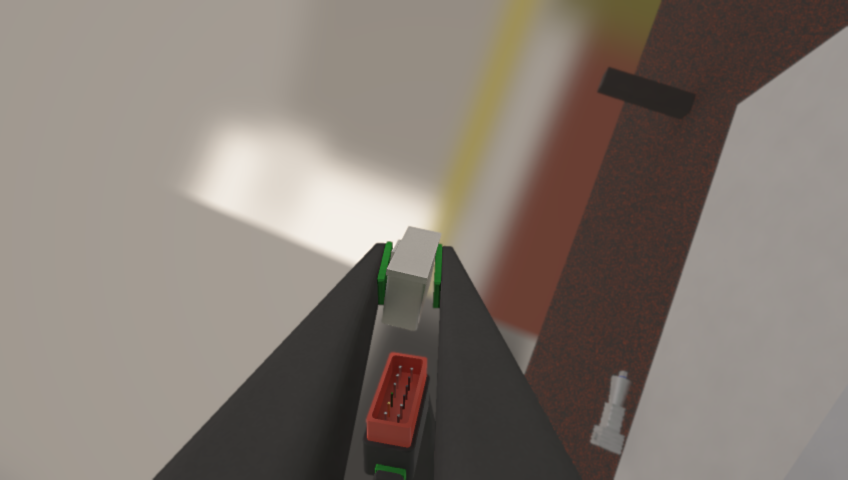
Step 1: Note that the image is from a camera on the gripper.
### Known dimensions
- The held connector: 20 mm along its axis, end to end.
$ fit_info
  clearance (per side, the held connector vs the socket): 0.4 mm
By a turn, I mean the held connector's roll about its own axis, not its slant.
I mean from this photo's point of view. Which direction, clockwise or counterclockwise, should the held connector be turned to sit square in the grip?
Counterclockwise

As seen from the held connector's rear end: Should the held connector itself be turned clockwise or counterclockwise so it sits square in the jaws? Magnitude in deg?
Counterclockwise, 7 degrees
